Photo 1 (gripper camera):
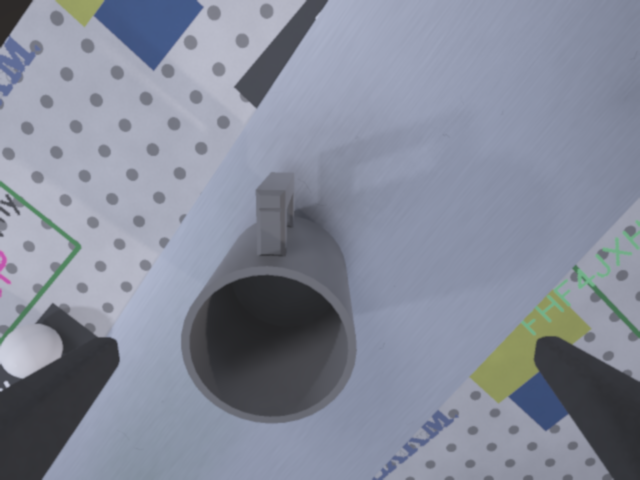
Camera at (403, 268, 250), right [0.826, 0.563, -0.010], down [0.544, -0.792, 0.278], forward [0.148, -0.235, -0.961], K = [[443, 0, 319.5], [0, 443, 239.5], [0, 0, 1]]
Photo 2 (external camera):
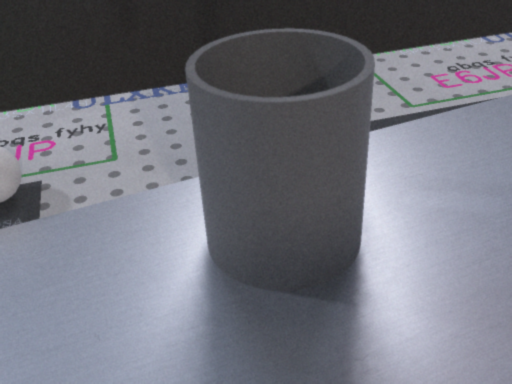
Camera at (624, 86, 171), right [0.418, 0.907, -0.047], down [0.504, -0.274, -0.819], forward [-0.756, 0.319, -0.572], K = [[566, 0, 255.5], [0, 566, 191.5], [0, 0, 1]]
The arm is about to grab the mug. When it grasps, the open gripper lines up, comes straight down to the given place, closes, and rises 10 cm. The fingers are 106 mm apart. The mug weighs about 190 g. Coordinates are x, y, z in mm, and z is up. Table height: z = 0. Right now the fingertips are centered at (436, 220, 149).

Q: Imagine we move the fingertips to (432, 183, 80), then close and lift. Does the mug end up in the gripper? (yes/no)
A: yes
